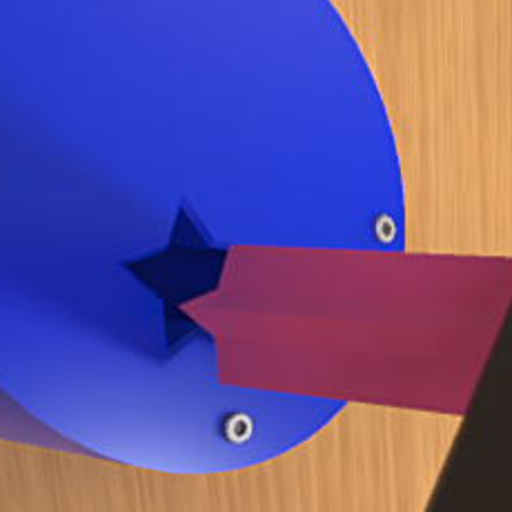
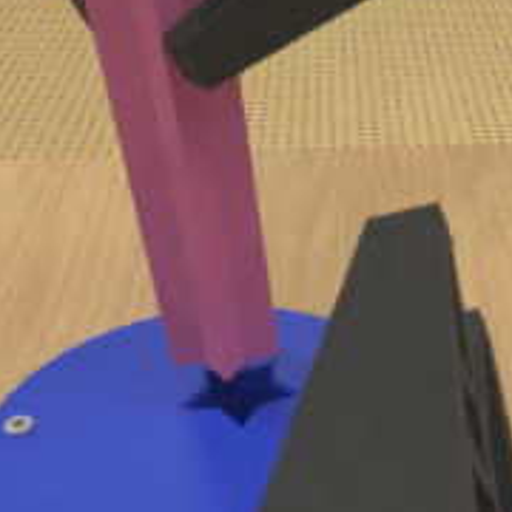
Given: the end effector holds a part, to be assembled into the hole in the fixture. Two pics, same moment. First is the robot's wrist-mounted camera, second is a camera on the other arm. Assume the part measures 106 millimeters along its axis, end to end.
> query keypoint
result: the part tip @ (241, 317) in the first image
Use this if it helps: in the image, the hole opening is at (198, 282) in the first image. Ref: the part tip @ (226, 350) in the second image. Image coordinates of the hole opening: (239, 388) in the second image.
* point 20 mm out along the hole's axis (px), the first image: (287, 289)
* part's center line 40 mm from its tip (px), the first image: (433, 335)
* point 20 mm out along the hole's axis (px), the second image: (225, 312)
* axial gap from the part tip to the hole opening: 6.6 mm
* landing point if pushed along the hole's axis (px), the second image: (231, 373)
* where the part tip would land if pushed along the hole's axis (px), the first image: (214, 315)

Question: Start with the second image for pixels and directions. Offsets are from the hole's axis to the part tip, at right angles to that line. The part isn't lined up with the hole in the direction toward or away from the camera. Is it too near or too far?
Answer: Too far

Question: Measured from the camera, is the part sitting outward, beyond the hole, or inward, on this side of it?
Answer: Outward

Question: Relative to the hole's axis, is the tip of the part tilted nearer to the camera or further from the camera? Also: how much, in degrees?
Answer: 0°

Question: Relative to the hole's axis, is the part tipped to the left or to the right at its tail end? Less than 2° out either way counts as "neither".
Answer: neither
